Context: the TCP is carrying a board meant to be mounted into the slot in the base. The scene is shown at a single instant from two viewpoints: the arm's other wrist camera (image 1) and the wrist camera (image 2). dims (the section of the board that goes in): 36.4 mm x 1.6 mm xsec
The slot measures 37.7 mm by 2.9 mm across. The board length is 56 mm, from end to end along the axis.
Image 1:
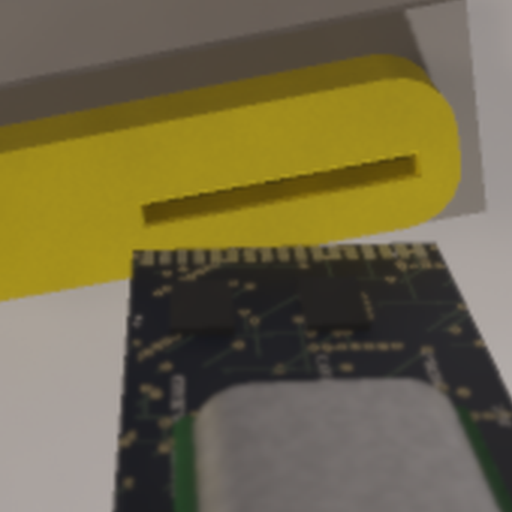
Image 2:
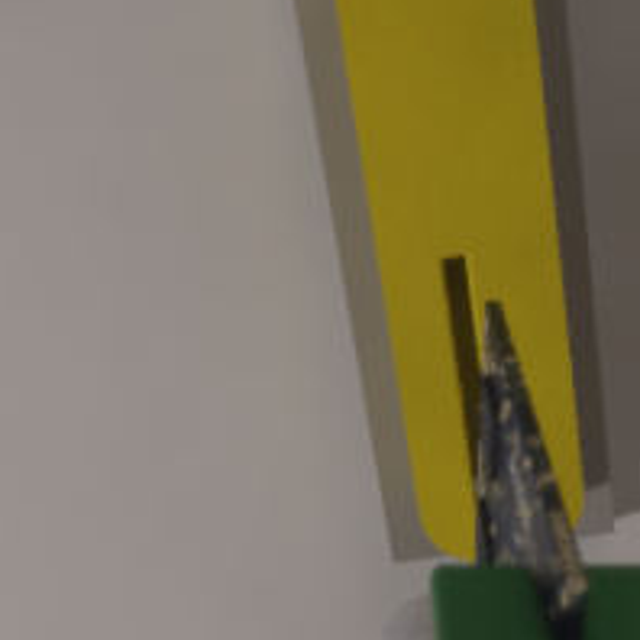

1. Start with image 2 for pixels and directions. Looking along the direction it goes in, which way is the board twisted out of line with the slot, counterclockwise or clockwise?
It's twisted 9° clockwise out of line.
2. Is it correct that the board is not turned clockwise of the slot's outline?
No
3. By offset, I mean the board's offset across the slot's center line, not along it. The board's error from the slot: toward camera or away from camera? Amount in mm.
Toward camera, 1 mm.
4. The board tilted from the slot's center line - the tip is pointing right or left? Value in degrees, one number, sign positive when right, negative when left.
0
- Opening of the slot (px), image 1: (278, 190)
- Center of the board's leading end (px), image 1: (283, 251)
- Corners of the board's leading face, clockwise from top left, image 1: (132, 249), (435, 241), (434, 253), (133, 261)
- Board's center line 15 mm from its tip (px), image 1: (295, 314)
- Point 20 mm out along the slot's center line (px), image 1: (295, 256)
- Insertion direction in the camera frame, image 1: [0.01, -0.39, 0.92]
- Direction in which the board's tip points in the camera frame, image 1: [0.02, -0.40, 0.92]
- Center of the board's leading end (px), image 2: (485, 452)
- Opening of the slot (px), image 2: (473, 397)
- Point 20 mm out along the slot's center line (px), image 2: (489, 470)
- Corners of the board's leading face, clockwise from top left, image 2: (485, 300), (500, 300), (486, 590), (472, 590)
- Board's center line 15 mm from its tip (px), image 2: (499, 517)
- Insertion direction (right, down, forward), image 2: [0.00, -0.38, 0.93]
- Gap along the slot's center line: 18 mm
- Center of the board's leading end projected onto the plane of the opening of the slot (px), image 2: (471, 388)
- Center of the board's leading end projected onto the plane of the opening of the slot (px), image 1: (269, 192)
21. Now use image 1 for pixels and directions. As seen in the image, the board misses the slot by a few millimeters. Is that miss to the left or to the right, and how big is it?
To the left, 1 mm
